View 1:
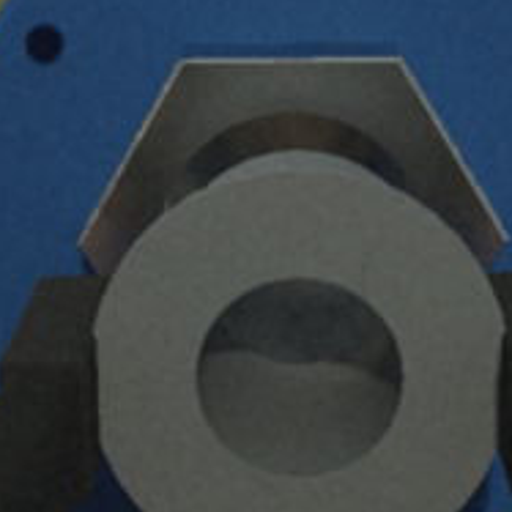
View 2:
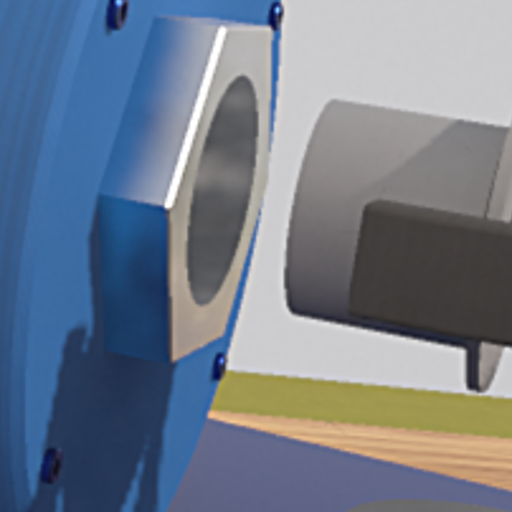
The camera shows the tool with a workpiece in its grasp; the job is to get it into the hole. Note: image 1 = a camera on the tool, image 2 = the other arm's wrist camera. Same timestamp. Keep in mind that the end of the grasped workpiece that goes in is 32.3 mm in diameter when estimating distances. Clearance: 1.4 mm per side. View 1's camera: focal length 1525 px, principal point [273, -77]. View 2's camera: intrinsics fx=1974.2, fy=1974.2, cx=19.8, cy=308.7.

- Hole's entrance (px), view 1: [292, 243]
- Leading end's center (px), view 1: [298, 280]
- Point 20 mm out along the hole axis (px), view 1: [292, 297]
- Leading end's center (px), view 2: [315, 207]
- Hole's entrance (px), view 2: [223, 191]
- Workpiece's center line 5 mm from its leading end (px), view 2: [348, 213]
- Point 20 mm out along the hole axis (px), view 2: [355, 215]
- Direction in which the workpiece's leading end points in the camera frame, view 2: [-0.92, -0.19, 0.33]
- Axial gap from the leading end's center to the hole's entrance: 13.9 mm
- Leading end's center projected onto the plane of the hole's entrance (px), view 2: [225, 191]
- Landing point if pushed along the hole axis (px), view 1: [297, 243]
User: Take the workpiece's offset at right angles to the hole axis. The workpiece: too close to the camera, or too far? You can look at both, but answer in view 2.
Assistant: Too far
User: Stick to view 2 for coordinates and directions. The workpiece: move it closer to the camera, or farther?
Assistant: Closer
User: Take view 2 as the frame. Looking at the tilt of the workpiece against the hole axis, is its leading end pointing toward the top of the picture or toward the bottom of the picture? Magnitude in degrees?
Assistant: 0.0 degrees
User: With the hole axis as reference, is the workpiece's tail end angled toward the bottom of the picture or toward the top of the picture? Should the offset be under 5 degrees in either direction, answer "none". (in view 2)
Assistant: none
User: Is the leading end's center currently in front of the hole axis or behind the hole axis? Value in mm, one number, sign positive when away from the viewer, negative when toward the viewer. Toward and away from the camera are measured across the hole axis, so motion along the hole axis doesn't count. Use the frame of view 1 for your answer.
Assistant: 0.0
